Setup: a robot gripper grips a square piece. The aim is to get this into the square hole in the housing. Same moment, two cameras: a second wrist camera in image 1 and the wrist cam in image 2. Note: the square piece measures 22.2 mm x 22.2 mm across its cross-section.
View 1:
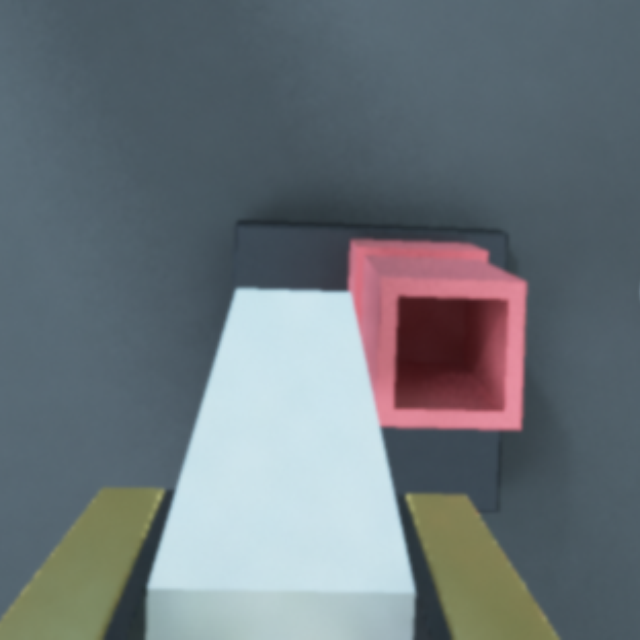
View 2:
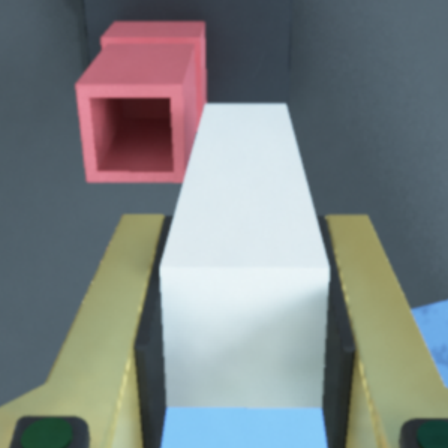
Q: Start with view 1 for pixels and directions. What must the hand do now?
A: Tilt the square piece's back end 6° up in the image, pivoting on its tip. Shift the square piece 32.2 mm right and 2.4 mm down in the image. Then slide it straight in.
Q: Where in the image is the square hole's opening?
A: [451, 353]
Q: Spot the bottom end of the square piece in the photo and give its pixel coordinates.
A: [291, 346]
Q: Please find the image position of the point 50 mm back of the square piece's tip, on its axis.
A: [287, 451]
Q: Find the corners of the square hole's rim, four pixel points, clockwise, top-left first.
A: [397, 295], [508, 299], [504, 412], [393, 409]
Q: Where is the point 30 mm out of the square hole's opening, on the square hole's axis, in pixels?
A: [480, 388]
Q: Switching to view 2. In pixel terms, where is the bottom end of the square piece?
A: [245, 143]
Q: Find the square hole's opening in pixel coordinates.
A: [132, 135]
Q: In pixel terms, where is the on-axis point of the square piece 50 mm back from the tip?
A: [245, 204]
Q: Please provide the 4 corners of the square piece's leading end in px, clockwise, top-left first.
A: [205, 104], [285, 104], [284, 181], [206, 180]
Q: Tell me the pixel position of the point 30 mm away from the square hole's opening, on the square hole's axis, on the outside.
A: [114, 178]
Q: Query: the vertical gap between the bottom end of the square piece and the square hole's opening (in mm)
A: 3.2 mm
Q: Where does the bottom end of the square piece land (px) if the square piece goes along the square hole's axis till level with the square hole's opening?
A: [245, 139]
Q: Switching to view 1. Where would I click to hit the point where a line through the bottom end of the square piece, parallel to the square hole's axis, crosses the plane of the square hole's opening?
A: [291, 343]
